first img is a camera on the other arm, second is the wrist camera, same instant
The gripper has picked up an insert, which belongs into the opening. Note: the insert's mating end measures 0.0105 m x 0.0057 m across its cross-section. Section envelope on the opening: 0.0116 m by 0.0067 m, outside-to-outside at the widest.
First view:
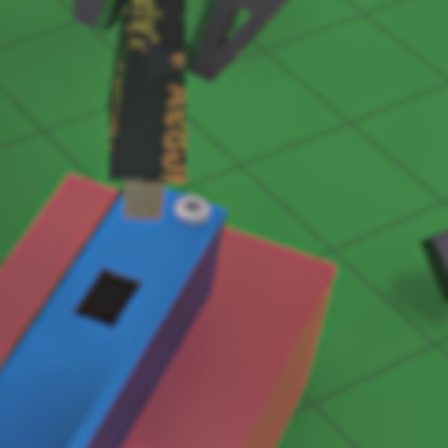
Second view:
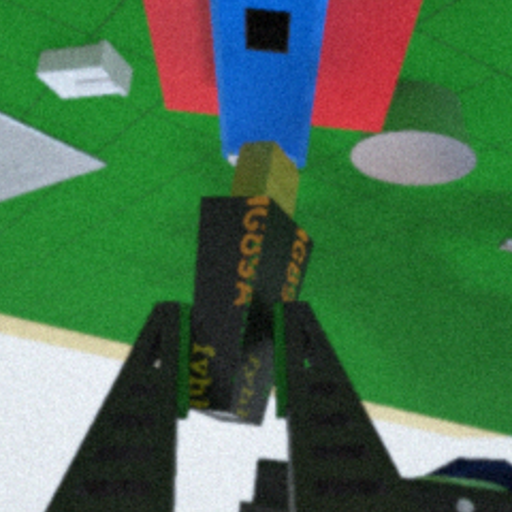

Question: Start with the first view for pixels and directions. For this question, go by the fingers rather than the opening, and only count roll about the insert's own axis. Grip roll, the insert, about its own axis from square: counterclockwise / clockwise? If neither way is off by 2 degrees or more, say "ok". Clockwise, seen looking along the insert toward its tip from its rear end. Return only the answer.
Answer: counterclockwise

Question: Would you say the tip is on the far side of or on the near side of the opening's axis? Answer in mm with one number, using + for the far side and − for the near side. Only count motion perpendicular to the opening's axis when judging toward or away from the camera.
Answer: -0.7

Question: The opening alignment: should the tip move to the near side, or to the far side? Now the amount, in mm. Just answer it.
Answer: far side, 0.7 mm

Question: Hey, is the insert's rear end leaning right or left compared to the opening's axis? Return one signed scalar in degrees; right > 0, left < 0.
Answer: -3

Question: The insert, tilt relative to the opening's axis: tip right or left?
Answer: right

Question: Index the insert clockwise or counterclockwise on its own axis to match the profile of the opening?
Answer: clockwise

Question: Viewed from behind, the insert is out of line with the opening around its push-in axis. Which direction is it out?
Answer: Counterclockwise

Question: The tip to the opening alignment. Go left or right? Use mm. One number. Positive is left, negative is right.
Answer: 3.2

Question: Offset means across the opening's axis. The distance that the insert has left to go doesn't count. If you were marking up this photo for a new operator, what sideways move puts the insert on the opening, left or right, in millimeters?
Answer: Left, 3.2 mm

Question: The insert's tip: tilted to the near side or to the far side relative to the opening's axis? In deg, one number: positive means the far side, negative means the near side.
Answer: 0

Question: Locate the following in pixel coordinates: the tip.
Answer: [141, 199]

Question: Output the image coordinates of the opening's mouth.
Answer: [108, 297]

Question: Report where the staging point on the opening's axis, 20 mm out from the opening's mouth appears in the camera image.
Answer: [119, 202]

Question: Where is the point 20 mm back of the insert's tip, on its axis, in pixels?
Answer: [149, 90]

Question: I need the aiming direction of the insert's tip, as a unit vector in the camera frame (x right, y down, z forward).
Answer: [0.00, 0.69, 0.72]

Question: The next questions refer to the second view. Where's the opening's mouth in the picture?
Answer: [267, 31]

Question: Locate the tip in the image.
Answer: [271, 154]

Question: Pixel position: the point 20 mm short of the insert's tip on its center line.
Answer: [249, 277]

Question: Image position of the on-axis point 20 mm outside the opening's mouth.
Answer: [251, 142]

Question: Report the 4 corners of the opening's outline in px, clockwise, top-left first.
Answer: [246, 8], [289, 12], [286, 53], [247, 49]

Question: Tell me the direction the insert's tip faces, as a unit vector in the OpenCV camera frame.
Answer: [0.17, -0.94, 0.29]

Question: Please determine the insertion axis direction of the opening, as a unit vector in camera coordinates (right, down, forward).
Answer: [0.13, -0.94, 0.31]

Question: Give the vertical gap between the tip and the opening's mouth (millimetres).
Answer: 21.8 mm

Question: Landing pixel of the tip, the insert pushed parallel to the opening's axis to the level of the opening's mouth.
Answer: [287, 32]

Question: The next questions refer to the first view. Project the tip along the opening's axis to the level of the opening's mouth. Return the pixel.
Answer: [127, 303]

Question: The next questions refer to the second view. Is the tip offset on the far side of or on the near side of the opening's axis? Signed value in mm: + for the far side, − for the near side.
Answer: -0.5

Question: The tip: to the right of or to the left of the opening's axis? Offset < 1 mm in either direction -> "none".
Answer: right

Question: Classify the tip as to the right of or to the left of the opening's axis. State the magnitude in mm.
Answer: right, 3.3 mm
